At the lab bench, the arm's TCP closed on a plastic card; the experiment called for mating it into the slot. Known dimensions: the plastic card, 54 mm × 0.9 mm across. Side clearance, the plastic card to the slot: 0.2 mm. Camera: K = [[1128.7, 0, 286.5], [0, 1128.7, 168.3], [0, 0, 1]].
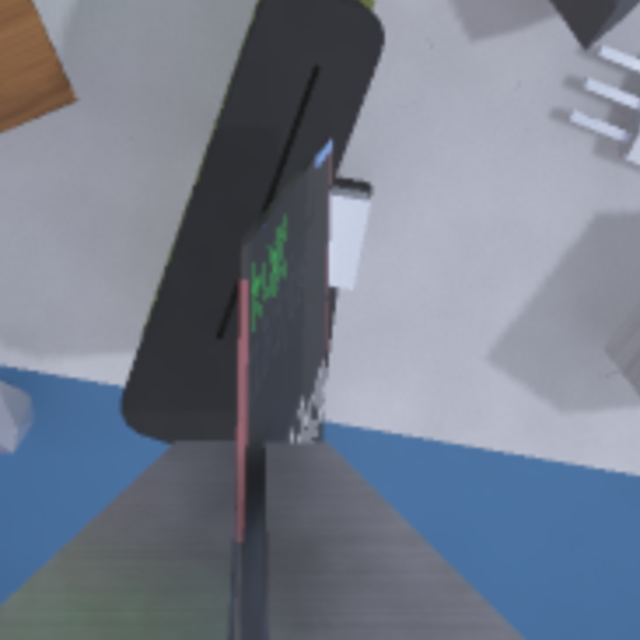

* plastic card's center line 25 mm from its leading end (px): (309, 333)
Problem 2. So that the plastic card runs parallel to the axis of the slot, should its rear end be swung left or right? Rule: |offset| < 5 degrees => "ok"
right
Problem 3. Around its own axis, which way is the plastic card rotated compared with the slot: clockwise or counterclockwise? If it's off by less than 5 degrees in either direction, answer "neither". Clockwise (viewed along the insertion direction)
counterclockwise
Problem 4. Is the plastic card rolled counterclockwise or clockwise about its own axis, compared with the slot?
counterclockwise
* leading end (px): (325, 291)
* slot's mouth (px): (267, 205)
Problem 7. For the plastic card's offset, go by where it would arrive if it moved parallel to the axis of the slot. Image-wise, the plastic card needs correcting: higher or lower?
Higher
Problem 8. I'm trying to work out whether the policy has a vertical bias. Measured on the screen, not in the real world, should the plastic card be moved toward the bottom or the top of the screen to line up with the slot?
Top
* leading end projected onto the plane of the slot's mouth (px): (322, 269)
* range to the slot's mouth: 20.6 cm
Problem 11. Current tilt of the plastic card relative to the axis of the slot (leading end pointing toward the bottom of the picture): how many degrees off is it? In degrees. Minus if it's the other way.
3
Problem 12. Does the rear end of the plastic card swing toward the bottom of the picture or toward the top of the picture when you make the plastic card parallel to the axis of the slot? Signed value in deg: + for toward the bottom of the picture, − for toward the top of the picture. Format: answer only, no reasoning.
3
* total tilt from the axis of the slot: 8 degrees
